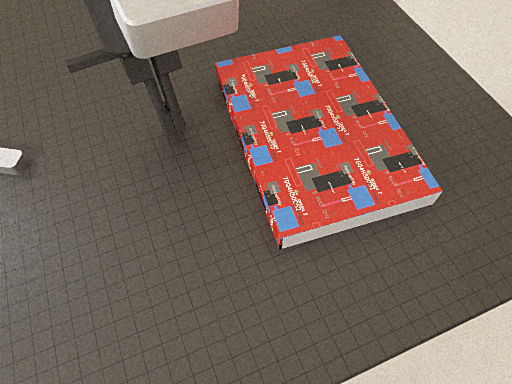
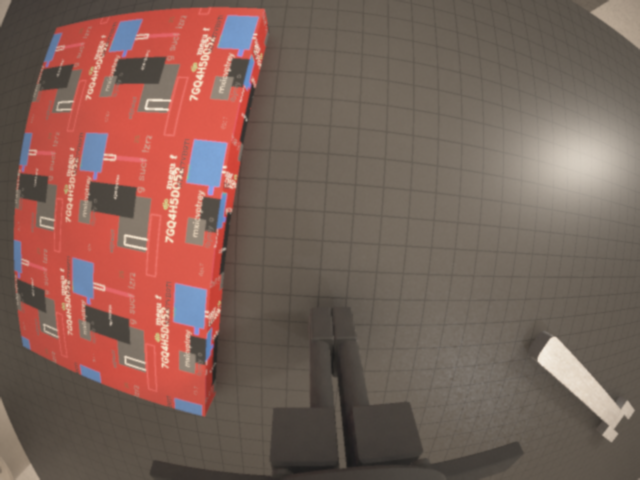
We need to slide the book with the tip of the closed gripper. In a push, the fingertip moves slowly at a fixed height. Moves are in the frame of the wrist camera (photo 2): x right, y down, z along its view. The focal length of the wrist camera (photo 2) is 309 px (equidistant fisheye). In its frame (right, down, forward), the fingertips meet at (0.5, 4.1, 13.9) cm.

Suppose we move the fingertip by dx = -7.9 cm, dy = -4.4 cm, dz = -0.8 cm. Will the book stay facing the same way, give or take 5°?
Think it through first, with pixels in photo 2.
The push goes from (330, 328) to (161, 232).
In photo 2, it goes mostly left.
The center of mass is at (105, 200).
The push's line passes through the center of mass.
Pushing left, through the center of mass, slides it with almost no turn.
Answer: Yes

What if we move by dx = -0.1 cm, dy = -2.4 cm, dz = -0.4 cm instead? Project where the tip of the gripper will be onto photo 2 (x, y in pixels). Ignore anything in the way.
(327, 278)
